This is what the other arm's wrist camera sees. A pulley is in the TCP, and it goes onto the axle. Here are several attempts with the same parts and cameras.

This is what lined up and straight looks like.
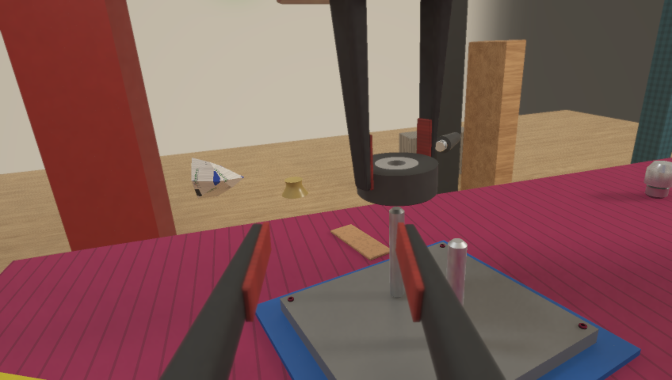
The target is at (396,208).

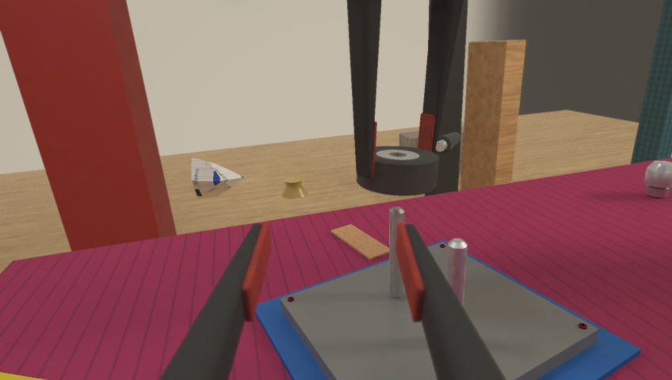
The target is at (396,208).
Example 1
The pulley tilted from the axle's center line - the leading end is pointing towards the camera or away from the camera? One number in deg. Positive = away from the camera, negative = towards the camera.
-2

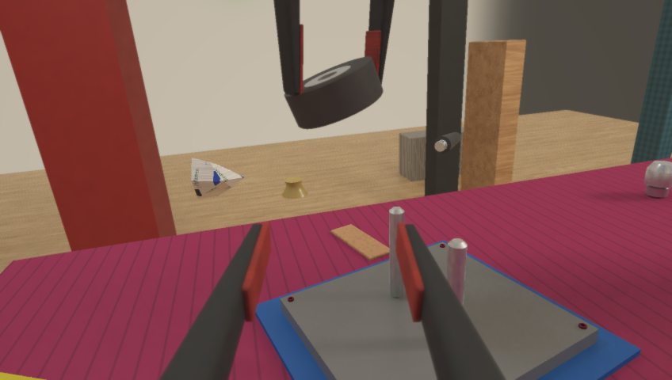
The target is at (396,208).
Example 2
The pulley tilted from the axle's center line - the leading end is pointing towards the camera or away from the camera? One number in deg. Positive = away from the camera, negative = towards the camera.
6

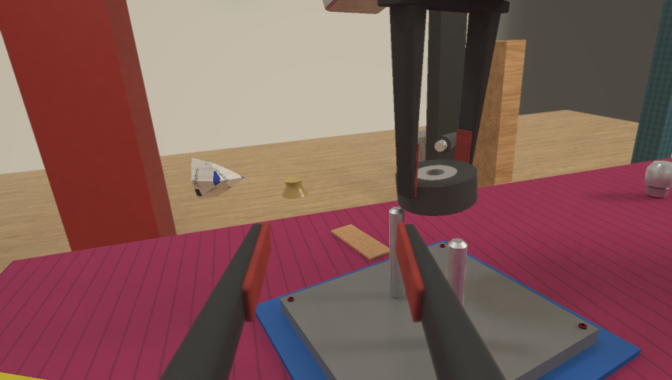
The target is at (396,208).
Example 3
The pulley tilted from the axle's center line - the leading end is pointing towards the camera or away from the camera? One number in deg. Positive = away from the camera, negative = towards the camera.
2
